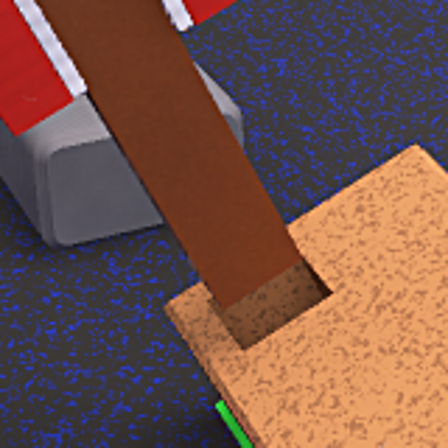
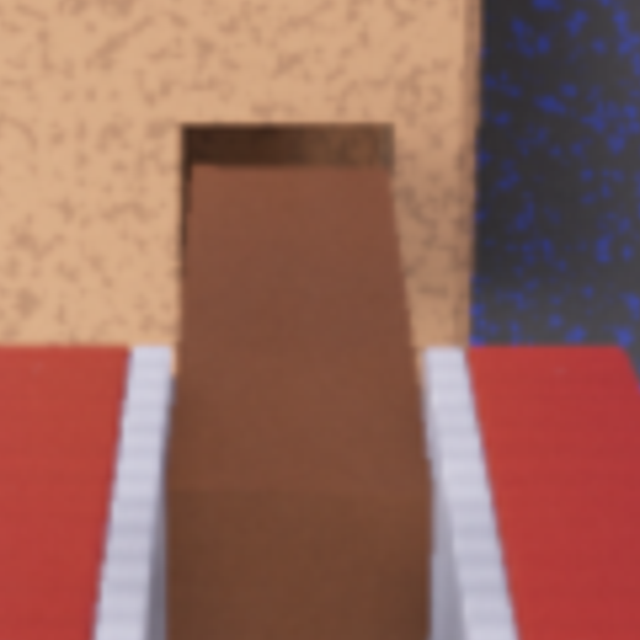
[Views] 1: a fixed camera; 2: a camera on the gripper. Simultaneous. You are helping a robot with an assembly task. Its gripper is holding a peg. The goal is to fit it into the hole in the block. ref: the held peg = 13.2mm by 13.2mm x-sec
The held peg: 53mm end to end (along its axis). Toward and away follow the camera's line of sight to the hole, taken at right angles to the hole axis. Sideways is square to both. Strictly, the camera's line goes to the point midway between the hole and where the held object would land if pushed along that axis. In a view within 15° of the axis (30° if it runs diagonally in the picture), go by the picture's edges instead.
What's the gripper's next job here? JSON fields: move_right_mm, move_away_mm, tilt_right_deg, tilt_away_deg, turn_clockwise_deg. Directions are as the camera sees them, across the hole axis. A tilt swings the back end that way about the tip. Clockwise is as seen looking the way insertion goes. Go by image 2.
{"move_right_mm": -0.3, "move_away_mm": 0.0, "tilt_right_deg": 0, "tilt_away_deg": 0, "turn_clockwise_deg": 0}
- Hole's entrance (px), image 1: (268, 297)
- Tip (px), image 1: (246, 262)
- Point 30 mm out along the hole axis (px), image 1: (177, 140)
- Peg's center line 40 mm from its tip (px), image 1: (116, 41)
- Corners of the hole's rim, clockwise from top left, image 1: (206, 300), (293, 244), (333, 293), (243, 352)
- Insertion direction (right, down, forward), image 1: [0.36, 0.71, 0.60]
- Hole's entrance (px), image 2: (285, 226)
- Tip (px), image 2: (289, 260)
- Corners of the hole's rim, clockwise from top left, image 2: (177, 122), (394, 123), (389, 327), (178, 325)
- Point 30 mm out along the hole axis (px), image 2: (287, 385)
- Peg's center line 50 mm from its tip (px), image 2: (297, 587)
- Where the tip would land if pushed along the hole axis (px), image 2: (288, 226)
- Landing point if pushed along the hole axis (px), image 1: (267, 298)
